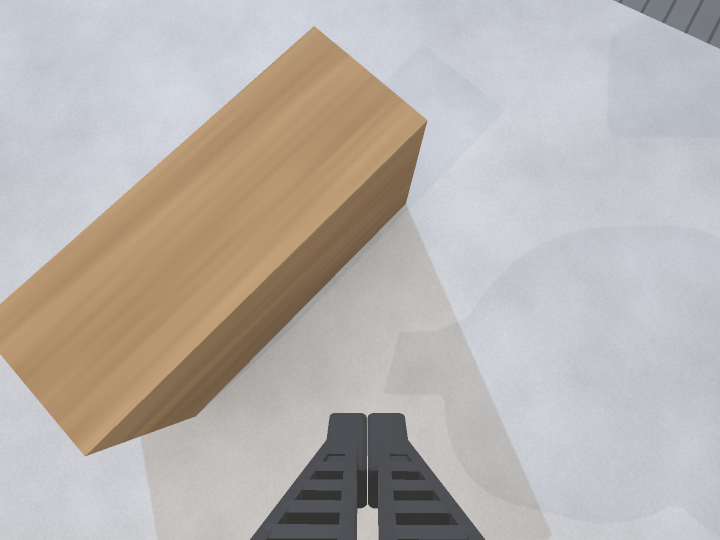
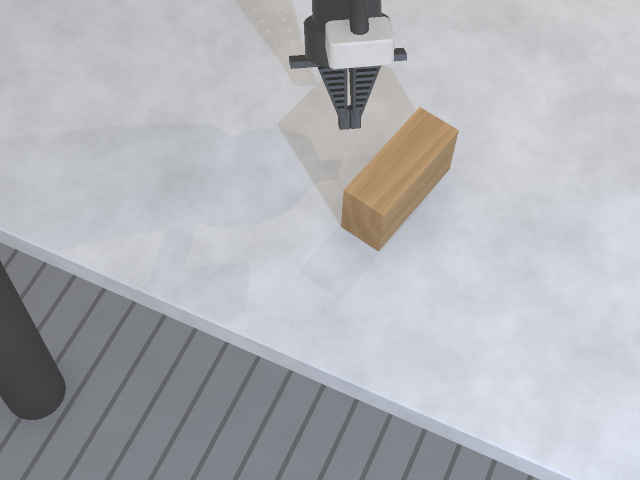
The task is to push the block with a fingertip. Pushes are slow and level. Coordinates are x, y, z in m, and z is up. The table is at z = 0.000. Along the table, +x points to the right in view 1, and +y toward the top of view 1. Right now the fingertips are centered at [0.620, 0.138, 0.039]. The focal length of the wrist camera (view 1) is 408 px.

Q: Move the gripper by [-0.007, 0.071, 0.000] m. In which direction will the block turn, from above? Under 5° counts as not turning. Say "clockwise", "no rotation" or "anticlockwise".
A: anticlockwise

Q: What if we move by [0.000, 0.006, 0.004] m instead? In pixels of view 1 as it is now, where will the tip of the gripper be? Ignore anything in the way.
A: [367, 405]

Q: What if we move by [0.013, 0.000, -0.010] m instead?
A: [413, 424]
